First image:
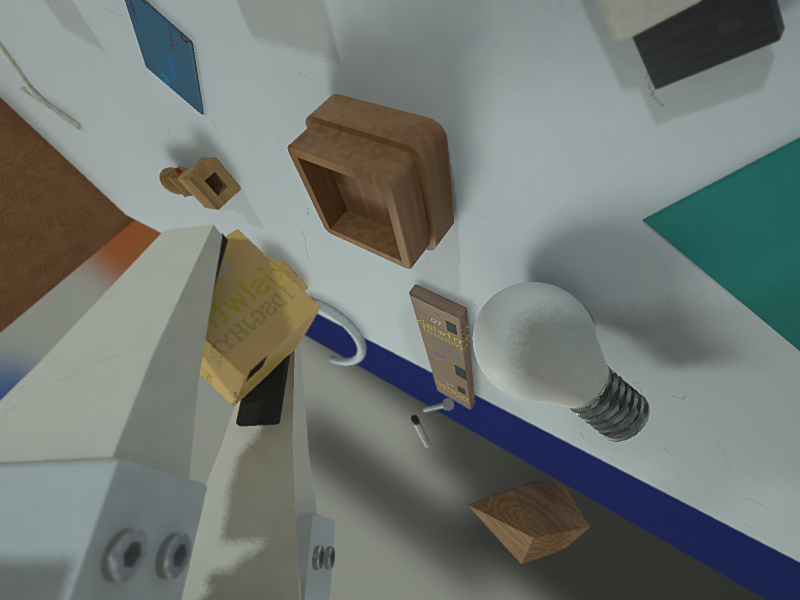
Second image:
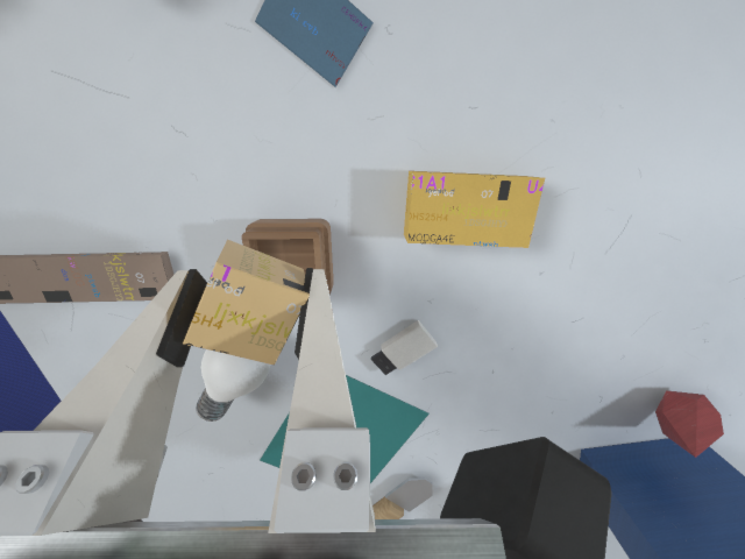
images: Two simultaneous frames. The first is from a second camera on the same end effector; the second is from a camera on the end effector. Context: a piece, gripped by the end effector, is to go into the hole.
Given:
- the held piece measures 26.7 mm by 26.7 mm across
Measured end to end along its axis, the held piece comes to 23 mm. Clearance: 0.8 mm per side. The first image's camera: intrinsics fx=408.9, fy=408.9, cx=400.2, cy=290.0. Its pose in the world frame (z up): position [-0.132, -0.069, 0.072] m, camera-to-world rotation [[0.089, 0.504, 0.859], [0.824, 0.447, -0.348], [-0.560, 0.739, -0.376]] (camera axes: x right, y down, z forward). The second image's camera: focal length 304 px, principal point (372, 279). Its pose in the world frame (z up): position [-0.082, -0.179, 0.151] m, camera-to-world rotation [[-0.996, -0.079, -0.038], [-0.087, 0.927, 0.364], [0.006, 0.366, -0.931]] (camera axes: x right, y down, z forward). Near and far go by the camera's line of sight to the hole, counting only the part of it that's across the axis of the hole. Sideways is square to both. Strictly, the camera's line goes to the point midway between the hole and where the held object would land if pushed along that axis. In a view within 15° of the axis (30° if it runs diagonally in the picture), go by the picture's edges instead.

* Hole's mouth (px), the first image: (352, 211)
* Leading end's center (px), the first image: (271, 293)
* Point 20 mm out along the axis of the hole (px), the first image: (305, 263)
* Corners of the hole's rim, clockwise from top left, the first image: (296, 157), (382, 188), (402, 261), (329, 228)
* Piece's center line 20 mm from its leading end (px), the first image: (205, 343)
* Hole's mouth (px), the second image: (284, 269)
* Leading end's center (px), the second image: (252, 287)
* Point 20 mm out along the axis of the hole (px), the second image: (271, 286)
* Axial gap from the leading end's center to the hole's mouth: 30.5 mm
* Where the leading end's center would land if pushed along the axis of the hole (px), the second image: (277, 260)
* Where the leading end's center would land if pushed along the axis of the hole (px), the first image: (343, 214)
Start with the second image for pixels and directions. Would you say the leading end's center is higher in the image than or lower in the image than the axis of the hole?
Higher
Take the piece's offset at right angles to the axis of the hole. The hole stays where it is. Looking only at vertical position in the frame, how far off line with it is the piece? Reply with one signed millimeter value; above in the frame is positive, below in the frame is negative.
+4.2 mm
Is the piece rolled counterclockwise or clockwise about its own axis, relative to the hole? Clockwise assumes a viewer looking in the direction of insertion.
Clockwise
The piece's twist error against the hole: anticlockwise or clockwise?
The twist error is clockwise.
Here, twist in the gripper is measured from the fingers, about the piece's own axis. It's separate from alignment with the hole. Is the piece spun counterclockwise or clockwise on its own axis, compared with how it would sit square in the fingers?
Clockwise
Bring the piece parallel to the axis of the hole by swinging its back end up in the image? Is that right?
Yes
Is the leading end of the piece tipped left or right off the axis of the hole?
Left
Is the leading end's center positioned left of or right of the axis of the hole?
Left
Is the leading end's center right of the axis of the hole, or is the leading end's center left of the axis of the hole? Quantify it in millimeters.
Left, 2.8 mm
